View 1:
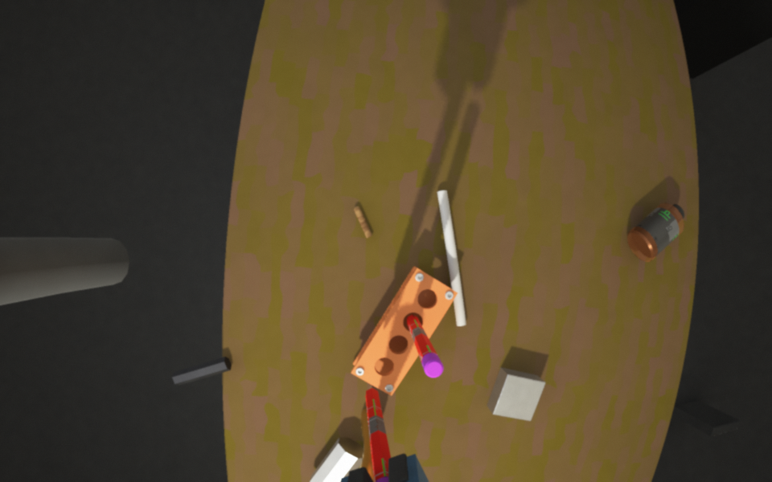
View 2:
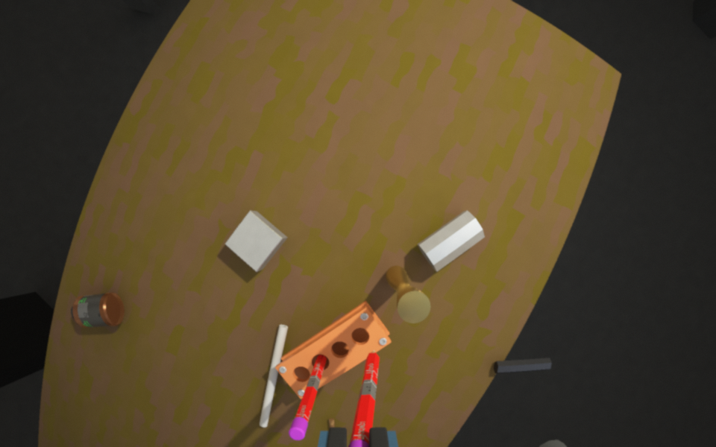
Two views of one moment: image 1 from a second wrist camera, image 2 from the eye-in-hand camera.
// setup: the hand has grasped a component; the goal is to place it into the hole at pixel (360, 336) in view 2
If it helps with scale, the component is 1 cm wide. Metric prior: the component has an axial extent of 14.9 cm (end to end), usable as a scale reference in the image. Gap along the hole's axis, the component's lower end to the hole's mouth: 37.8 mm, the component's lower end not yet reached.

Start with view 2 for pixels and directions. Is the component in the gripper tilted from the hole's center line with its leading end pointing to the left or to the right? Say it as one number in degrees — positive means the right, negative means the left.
3.9
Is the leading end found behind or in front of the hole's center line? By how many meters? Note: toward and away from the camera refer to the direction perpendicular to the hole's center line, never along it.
0.0004 m behind
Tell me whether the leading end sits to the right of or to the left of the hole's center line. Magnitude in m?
0.0115 m right
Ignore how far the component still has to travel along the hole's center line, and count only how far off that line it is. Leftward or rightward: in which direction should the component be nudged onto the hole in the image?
Leftward
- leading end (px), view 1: (370, 387)
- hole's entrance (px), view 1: (384, 366)
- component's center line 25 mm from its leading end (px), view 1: (372, 398)
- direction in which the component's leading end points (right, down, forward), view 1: [-0.08, 0.04, 1.00]
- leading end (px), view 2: (373, 351)
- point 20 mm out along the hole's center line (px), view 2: (359, 343)
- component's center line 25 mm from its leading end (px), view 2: (372, 362)
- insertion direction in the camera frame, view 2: [0.02, 0.00, 1.00]
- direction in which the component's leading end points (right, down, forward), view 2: [0.09, 0.00, 1.00]
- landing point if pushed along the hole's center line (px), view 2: (373, 336)
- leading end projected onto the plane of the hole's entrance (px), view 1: (371, 371)
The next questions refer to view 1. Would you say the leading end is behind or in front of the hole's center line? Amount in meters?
0.0042 m behind
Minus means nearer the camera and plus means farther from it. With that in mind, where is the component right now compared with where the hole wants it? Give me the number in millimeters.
+4.2 mm
